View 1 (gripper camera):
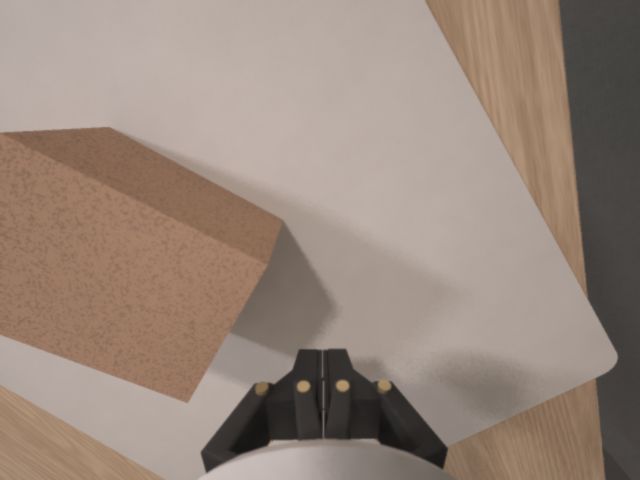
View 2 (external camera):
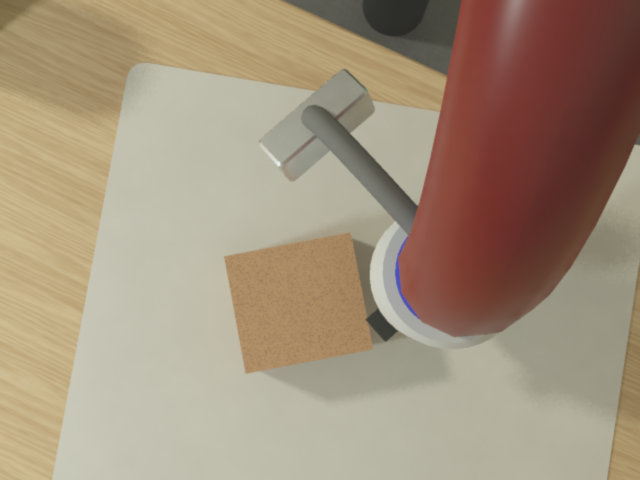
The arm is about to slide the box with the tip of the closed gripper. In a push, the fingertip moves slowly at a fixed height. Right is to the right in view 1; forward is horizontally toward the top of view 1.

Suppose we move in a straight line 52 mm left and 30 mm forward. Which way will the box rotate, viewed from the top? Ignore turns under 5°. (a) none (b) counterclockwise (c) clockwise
a

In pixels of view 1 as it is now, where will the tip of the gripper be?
(193, 312)

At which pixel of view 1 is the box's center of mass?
(148, 264)

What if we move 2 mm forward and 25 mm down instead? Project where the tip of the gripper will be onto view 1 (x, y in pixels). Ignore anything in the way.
(322, 326)

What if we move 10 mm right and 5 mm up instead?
(346, 375)

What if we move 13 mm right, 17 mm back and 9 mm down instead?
(348, 377)

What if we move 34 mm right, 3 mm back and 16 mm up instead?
(409, 405)

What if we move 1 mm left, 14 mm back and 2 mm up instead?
(321, 393)

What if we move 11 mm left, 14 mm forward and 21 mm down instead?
(300, 312)
